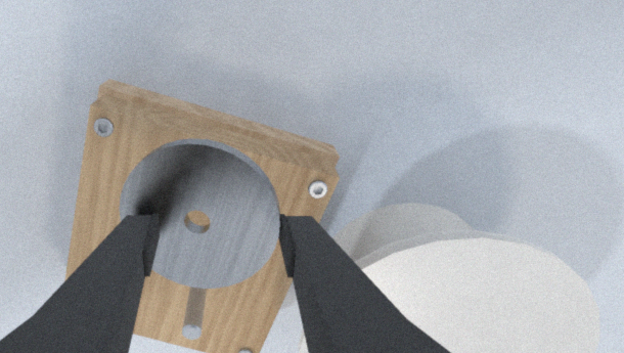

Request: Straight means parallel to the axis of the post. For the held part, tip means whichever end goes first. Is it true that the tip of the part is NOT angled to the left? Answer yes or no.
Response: yes
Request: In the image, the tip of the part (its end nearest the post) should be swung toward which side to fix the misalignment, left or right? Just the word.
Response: left
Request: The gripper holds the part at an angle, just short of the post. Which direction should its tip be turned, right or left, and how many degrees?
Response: Left, 6 degrees
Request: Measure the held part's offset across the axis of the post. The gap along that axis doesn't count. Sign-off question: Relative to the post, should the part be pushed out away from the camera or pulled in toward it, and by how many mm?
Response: Out away from the camera, 43.3 mm
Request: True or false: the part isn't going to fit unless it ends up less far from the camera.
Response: False
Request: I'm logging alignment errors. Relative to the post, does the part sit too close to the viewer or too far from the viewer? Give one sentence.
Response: It sits too close to the viewer.
